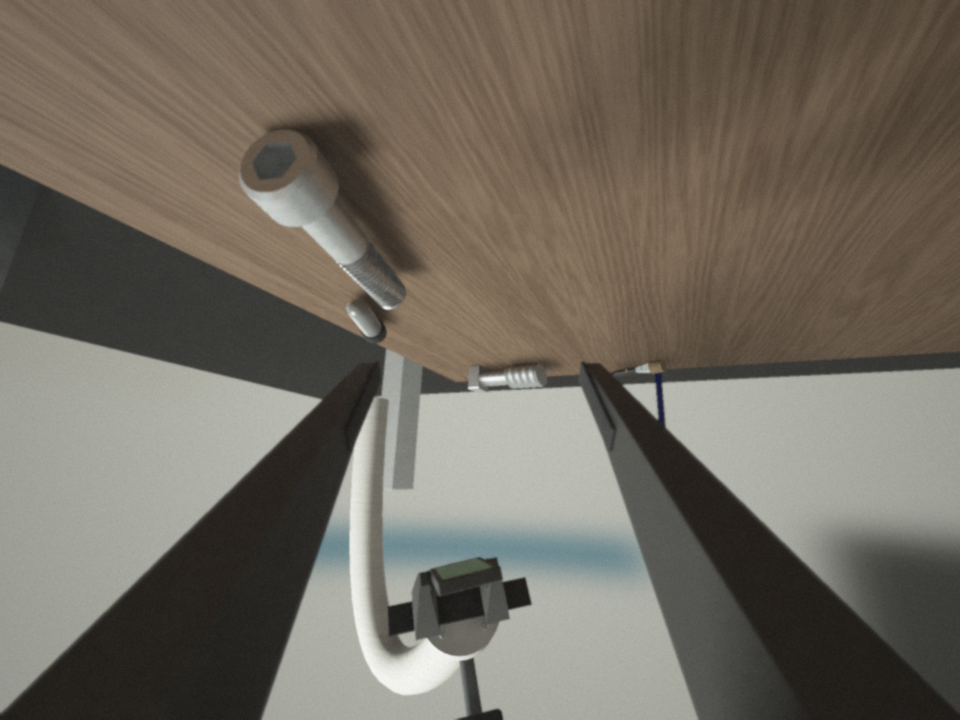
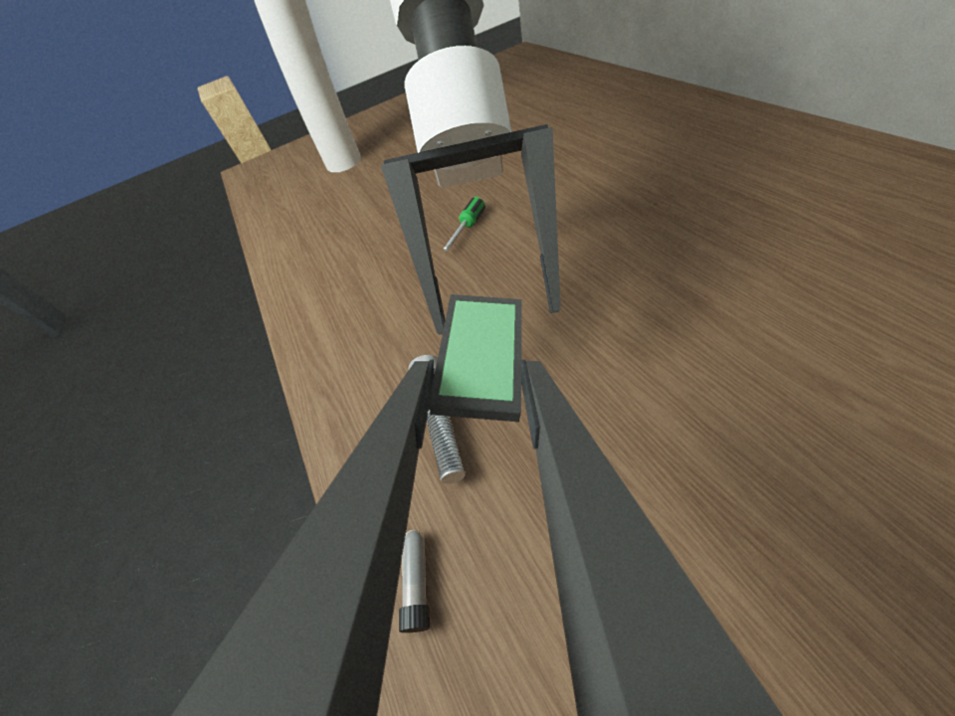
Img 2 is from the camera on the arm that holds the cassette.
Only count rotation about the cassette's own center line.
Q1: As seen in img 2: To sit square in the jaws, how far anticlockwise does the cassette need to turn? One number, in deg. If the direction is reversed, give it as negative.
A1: 1.6
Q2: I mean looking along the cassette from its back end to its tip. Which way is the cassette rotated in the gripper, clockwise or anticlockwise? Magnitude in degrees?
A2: Clockwise, 1.6°
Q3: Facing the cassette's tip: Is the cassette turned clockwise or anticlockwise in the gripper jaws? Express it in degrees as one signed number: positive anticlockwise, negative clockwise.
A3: 1.6
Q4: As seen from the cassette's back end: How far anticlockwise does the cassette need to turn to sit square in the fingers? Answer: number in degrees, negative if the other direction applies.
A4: 1.6
